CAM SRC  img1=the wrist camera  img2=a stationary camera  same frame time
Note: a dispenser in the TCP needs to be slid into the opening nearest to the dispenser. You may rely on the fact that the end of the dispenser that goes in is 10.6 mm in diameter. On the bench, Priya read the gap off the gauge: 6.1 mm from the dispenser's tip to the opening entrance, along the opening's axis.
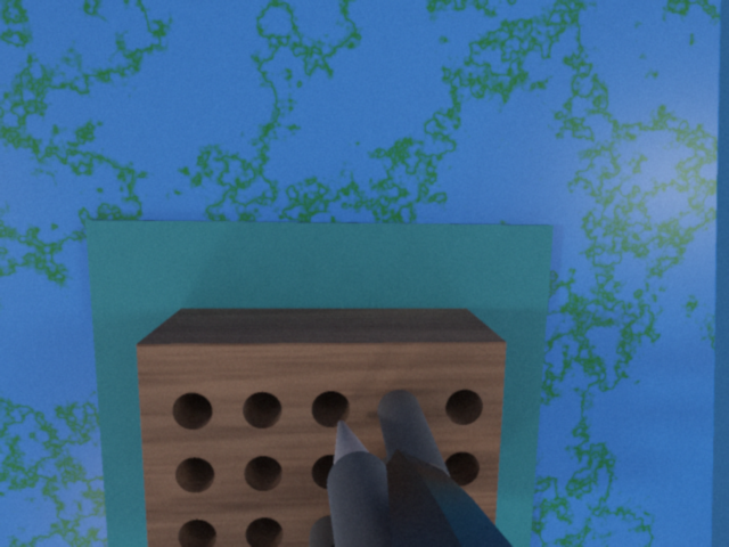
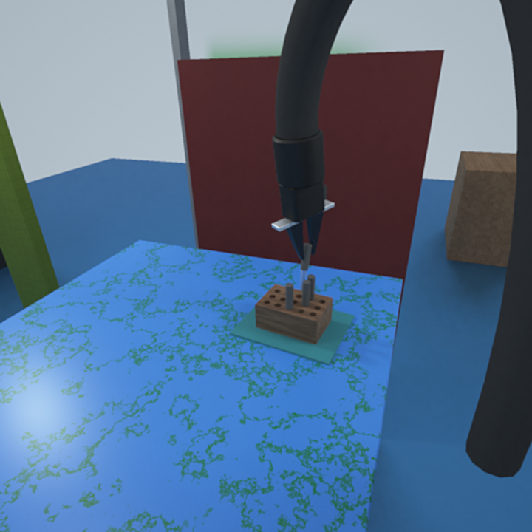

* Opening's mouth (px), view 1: [330, 409]
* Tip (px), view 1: [341, 424]
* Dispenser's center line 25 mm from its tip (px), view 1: [349, 452]
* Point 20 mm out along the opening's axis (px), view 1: [331, 441]
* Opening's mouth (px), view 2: [299, 296]
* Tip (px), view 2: [300, 294]
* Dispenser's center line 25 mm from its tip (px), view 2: [302, 280]
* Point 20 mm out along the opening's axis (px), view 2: [299, 285]
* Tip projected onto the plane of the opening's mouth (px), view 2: [300, 297]
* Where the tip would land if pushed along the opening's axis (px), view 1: [340, 415]
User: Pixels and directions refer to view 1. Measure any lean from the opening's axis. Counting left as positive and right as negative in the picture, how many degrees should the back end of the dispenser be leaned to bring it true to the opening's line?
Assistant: 3°
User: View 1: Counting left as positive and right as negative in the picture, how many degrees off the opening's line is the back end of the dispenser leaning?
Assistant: -3°
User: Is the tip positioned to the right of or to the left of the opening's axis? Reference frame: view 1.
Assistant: Right
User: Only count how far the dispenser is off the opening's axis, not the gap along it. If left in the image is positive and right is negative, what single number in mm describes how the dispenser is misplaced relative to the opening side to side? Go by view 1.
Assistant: -2.9 mm
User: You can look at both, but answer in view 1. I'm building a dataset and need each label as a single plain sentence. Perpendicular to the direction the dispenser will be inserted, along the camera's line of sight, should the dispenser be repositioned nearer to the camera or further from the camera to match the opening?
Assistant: It should be repositioned nearer to the camera.
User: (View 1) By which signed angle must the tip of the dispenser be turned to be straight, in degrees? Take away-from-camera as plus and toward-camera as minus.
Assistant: -10°
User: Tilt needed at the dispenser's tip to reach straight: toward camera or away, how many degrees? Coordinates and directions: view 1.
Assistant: Toward, 10°
